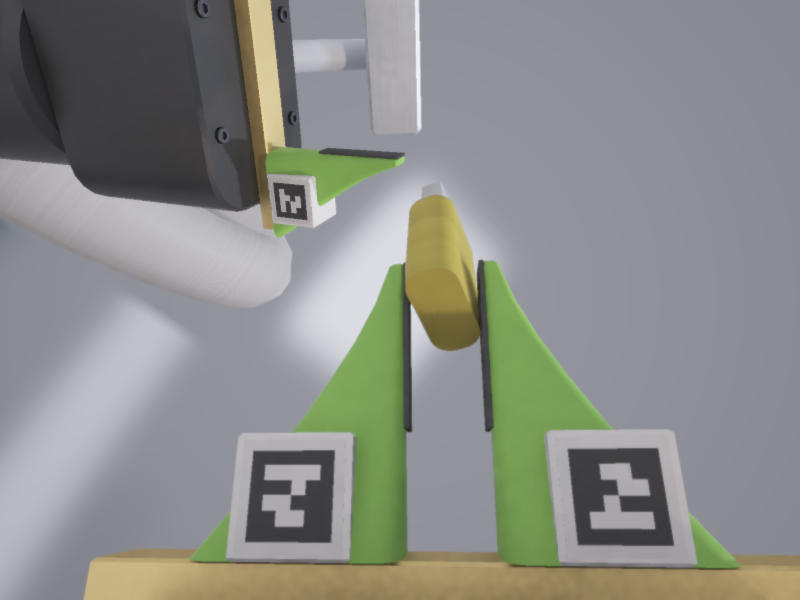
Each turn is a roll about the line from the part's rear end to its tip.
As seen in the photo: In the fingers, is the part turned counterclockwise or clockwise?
Counterclockwise
